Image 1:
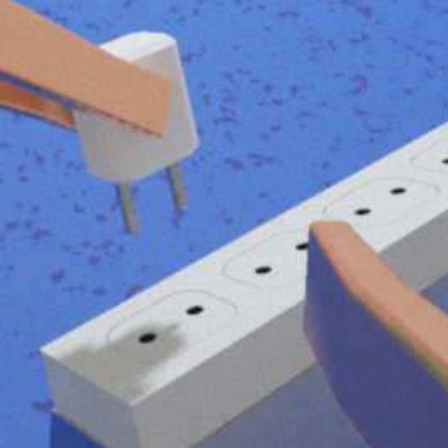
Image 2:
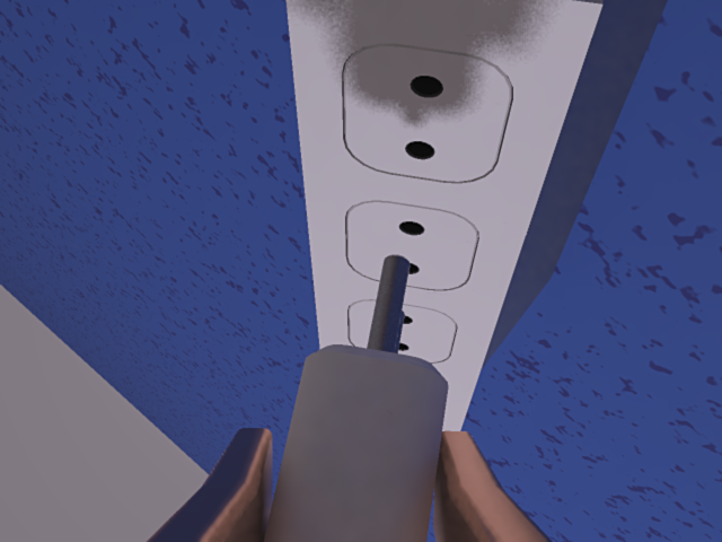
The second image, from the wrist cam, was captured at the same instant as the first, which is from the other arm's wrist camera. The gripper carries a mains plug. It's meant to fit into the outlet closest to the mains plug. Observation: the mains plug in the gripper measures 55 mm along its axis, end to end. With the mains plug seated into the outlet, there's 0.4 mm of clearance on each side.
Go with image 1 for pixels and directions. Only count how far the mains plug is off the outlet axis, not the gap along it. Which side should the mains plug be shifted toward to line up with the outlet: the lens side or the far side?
the lens side
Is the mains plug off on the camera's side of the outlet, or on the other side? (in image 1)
the other side
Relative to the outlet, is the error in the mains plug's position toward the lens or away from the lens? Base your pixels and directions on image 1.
Away from the lens
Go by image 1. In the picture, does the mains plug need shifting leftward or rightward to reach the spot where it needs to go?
It needs shifting leftward.
